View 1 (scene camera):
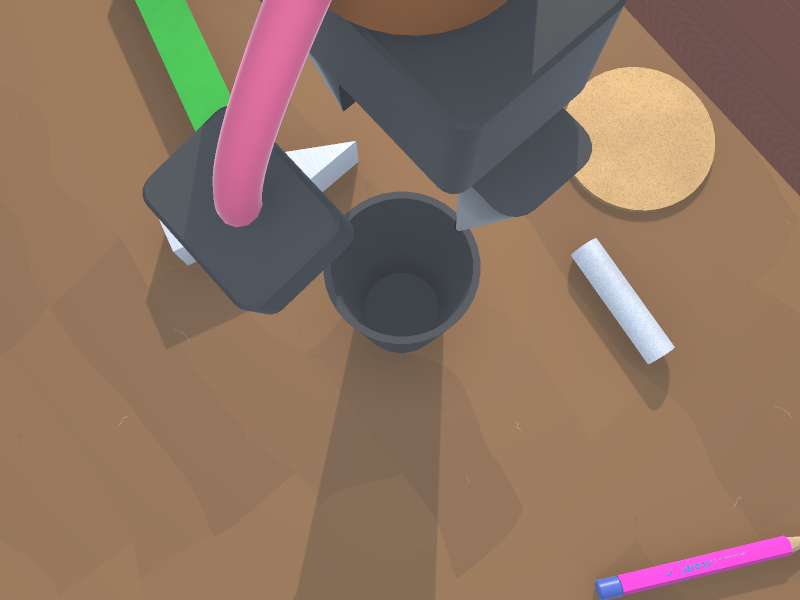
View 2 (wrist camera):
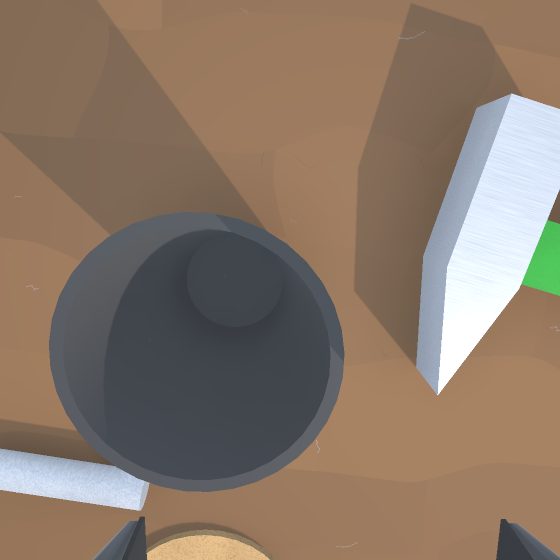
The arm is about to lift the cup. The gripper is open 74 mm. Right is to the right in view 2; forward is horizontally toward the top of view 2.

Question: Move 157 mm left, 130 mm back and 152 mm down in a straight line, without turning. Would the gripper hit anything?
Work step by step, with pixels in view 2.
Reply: Path of the gripper's tip: (322, 540) to (26, 541)
Height above the table: 132 mm to -20 mm
After 221 mm, a finger hits the table at (111, 532).
Answer: Yes
